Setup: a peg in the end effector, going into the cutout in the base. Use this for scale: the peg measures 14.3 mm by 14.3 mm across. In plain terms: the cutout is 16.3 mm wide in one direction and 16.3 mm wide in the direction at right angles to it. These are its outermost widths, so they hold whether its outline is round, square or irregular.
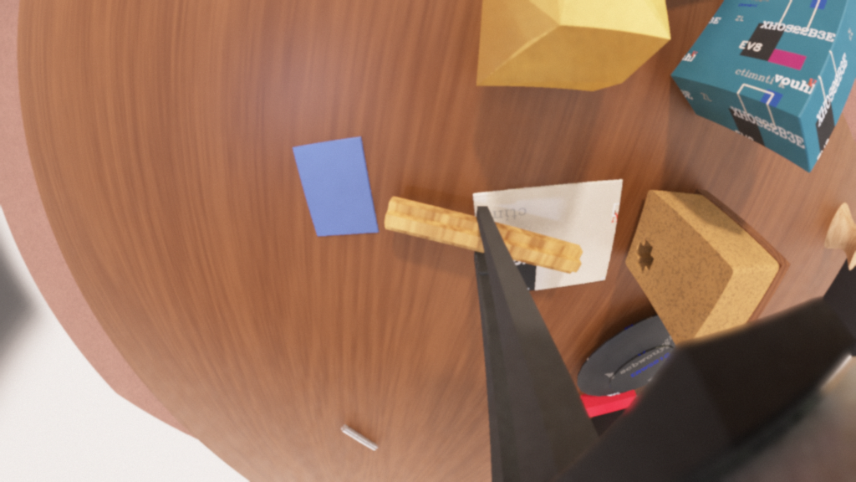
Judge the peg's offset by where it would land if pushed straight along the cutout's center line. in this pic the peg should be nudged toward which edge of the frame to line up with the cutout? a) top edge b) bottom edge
a
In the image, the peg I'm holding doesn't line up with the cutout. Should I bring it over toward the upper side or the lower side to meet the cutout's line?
upper
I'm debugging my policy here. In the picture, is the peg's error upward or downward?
Downward
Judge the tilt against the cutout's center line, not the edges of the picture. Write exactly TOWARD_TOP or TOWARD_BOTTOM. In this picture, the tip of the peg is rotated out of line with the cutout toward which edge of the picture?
TOWARD_BOTTOM
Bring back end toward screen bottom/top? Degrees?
Toward screen bottom, 13°
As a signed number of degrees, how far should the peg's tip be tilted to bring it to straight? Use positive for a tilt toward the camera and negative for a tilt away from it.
+6°
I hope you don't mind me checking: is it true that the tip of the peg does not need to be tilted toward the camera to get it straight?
No
